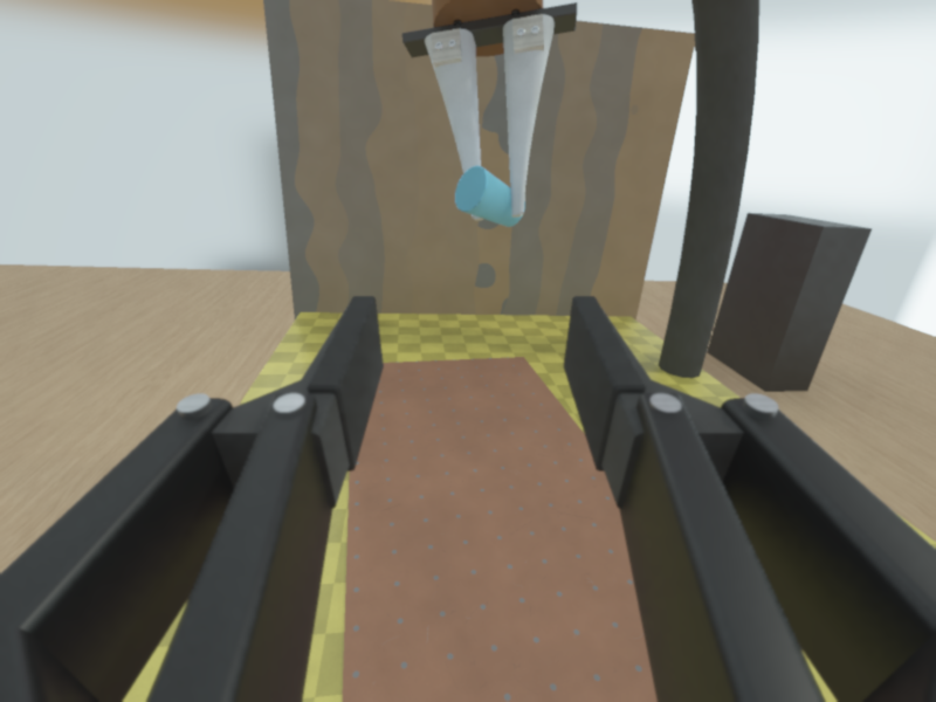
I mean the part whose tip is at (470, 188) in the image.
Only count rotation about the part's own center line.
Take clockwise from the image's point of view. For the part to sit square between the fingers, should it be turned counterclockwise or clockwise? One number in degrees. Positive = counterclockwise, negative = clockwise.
31
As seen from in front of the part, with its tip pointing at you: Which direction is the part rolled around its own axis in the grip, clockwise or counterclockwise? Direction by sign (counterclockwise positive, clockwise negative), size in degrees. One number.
-31
